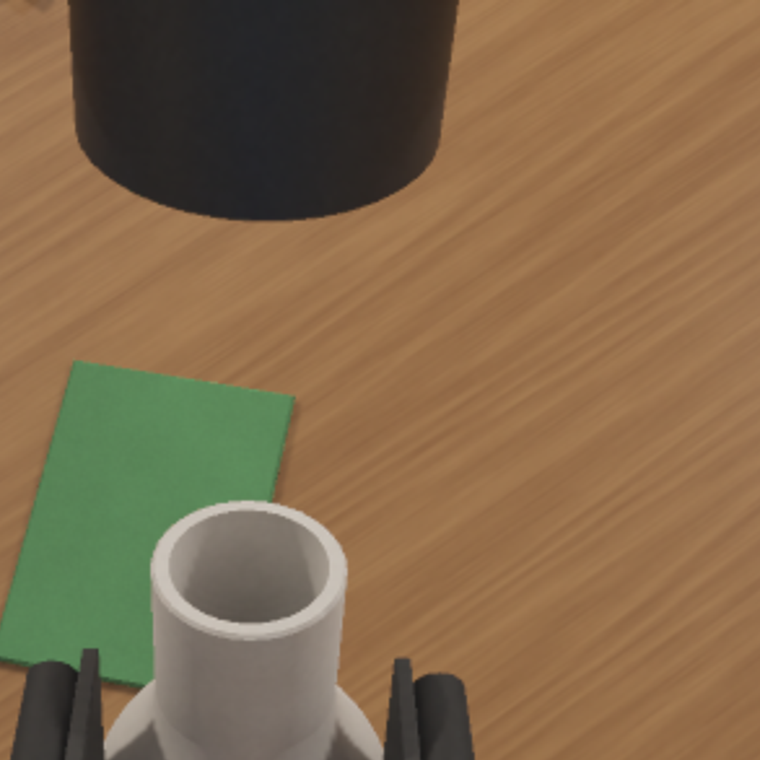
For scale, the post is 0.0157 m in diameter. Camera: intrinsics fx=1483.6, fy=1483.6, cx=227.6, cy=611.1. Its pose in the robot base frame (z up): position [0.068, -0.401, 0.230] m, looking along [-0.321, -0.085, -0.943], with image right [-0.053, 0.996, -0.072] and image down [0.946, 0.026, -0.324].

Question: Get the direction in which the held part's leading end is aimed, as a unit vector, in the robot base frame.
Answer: [0.43, -0.07, -0.90]
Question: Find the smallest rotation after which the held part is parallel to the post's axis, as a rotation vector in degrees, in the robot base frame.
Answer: [1, 1, 0]
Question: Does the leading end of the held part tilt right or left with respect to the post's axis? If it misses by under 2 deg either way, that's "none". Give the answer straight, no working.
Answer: none
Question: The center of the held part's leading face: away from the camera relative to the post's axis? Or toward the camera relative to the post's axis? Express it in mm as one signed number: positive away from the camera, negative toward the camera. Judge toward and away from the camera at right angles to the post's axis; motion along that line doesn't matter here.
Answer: -4
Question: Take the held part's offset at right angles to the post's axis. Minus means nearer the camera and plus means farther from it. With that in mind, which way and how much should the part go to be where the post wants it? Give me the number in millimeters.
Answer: +4 mm
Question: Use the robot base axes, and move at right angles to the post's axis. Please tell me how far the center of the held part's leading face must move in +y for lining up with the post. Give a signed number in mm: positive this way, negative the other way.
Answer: 0
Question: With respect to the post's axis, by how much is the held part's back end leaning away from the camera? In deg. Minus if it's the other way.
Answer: 1
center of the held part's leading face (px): [257, 127]
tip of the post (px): [249, 564]
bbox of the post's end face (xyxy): [150, 498, 346, 637]
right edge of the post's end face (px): [347, 567]
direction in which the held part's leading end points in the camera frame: [-0.02, 0.69, 0.72]
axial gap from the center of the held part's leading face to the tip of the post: 40 mm
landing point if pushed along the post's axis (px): [244, 598]
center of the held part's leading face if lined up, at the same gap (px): [263, 96]
